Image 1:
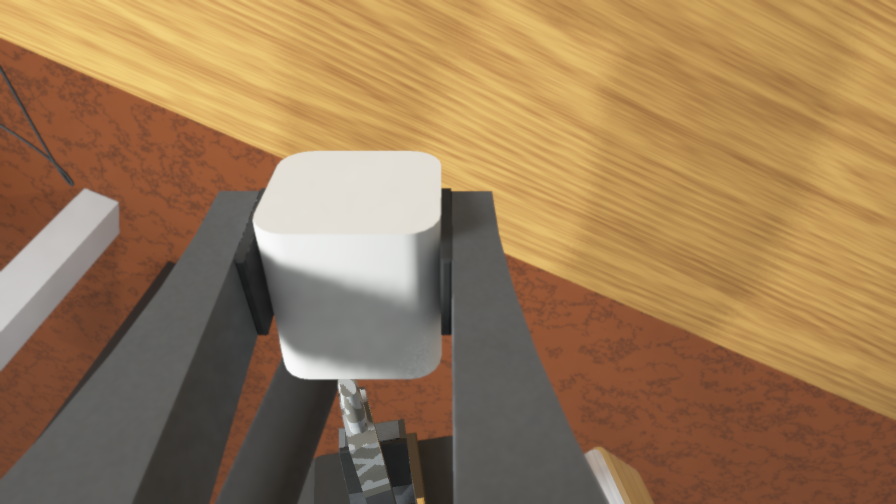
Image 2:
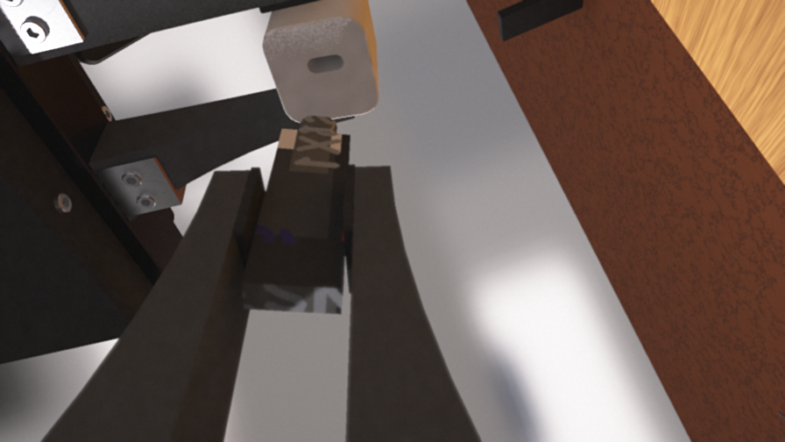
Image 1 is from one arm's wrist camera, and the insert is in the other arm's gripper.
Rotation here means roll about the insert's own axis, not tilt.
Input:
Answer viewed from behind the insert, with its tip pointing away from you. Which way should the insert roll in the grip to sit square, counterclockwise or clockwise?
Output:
counterclockwise
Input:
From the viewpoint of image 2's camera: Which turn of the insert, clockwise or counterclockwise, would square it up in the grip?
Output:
counterclockwise
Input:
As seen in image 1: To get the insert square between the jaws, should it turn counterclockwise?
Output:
no
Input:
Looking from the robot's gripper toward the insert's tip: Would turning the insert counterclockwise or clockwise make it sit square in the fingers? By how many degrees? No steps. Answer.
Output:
8 degrees counterclockwise
